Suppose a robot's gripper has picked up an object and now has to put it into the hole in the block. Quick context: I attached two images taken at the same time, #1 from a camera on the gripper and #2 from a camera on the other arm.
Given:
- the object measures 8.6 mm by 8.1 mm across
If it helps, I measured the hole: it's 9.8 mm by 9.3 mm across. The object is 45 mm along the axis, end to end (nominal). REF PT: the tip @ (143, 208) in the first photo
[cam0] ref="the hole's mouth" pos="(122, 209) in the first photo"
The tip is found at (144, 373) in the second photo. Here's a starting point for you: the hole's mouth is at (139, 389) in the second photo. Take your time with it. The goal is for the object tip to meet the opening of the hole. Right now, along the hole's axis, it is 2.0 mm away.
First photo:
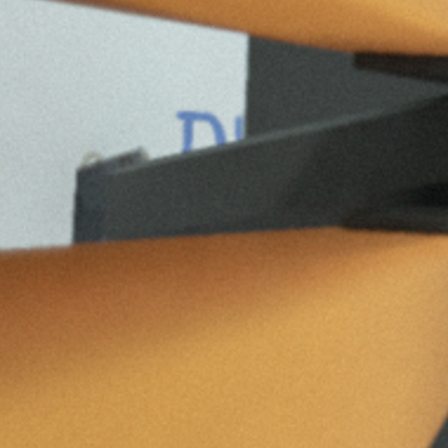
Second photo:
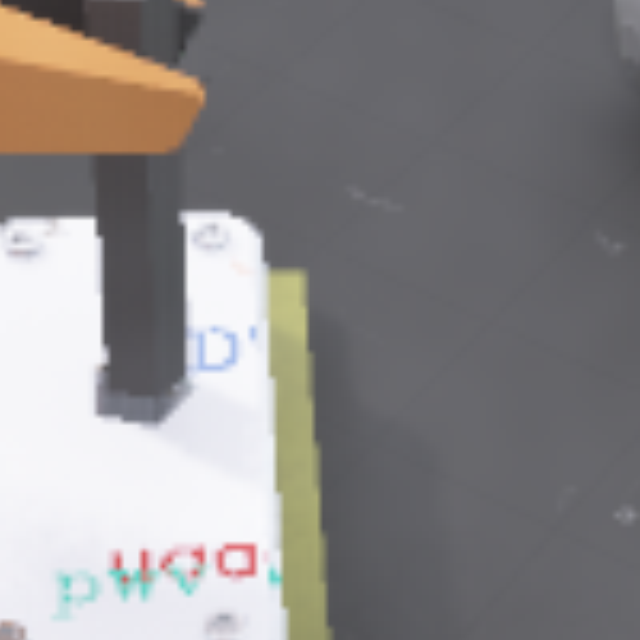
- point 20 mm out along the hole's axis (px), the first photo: (287, 210)
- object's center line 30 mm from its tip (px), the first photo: (404, 158)
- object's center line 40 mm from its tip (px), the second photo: (126, 21)
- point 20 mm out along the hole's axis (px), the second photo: (132, 235)
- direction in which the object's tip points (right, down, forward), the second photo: [-0.03, 0.88, 0.48]
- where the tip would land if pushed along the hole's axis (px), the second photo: (144, 389)
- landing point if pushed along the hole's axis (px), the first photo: (128, 208)
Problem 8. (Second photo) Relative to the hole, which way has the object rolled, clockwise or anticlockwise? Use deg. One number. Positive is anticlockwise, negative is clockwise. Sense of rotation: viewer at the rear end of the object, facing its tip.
0
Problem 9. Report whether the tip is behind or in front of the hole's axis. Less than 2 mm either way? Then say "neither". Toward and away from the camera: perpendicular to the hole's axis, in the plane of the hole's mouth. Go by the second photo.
neither
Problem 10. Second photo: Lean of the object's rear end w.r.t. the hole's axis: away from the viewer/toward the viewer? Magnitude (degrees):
away, 7°
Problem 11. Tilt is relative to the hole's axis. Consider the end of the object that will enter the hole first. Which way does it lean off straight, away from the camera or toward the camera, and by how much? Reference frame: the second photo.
Toward the camera, 7°
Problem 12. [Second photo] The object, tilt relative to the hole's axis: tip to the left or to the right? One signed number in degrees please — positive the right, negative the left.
0
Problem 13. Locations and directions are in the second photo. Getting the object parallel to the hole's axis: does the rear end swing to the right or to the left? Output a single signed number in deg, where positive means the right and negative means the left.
0
